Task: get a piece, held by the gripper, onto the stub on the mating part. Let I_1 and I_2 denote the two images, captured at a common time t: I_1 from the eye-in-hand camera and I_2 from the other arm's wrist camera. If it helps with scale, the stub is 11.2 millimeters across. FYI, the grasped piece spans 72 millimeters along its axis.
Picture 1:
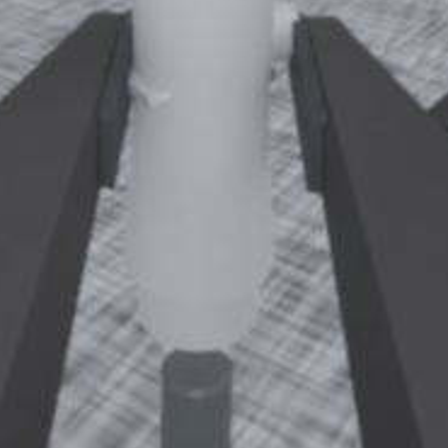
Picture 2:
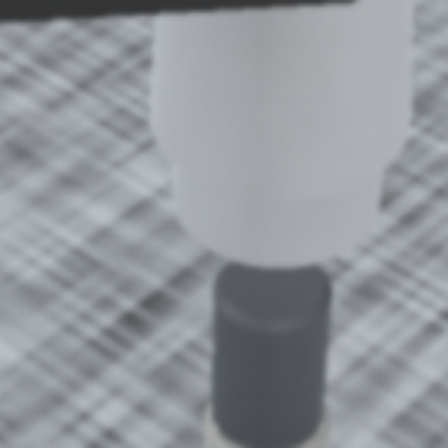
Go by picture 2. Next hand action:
It's lined up and straight, so guide it straight on.
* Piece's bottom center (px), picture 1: [198, 308]
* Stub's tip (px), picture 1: [197, 365]
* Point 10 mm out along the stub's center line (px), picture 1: [198, 309]
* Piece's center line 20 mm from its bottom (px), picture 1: [200, 191]
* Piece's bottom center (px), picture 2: [276, 200]
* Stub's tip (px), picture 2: [272, 283]
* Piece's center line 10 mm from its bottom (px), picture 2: [279, 110]
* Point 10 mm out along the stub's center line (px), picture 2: [276, 201]
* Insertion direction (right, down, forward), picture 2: [-0.01, 0.70, 0.71]
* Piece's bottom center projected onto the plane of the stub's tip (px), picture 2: [272, 283]
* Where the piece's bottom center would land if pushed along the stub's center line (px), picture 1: [197, 365]
